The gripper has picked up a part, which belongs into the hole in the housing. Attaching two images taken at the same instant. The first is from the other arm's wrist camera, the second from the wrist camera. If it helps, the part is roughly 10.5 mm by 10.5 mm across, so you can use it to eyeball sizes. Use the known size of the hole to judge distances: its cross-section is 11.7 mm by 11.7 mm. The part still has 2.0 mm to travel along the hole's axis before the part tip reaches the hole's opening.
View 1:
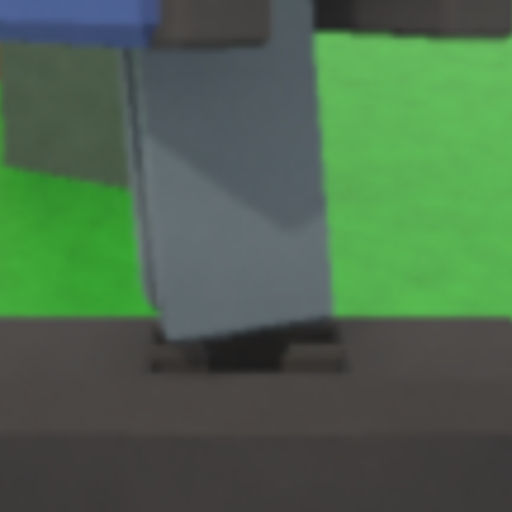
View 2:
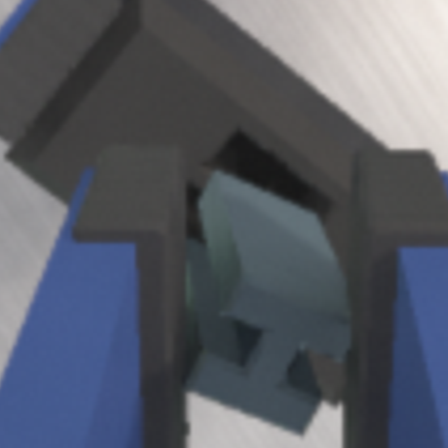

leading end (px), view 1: (235, 310)
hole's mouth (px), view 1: (245, 347)
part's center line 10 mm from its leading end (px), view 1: (221, 158)
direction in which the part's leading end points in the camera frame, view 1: [0.08, 0.94, 0.32]
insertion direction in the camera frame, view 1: [0.00, 0.97, 0.24]
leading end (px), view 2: (240, 239)
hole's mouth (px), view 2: (246, 214)
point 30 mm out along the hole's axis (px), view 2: (239, 357)
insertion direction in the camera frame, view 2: [0.01, -0.35, 0.94]
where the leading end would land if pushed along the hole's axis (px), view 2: (240, 231)
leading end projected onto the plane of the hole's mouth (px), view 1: (235, 340)
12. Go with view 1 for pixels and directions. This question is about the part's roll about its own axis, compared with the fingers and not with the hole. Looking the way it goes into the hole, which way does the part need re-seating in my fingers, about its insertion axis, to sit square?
Counterclockwise
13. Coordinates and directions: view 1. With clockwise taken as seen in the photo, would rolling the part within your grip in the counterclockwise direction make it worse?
No
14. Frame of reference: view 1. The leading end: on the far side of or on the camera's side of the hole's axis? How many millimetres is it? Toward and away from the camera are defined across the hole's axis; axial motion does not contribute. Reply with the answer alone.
1.7 mm to the far side
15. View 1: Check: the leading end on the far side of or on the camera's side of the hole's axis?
far side
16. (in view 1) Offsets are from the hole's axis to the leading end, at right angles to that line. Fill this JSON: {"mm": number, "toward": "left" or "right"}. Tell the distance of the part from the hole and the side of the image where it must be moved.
{"mm": 0.7, "toward": "right"}
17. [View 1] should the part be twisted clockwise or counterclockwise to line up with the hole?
clockwise
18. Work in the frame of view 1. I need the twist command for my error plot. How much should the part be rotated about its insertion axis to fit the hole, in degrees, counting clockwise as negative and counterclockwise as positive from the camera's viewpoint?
-13°
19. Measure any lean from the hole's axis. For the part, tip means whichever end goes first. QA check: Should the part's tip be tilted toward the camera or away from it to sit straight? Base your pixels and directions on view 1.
The tip should be tilted 5° toward the camera.
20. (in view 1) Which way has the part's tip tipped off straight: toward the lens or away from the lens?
Away from the lens, by 5°.
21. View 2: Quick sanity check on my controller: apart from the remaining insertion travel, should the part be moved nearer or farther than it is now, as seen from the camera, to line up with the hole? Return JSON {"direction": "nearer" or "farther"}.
{"direction": "nearer"}
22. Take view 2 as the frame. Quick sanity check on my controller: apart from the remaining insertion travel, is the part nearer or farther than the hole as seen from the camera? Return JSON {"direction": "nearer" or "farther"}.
{"direction": "farther"}
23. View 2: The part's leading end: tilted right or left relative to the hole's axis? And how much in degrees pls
7° left
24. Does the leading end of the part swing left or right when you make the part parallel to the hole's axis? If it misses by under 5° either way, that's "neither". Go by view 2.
right
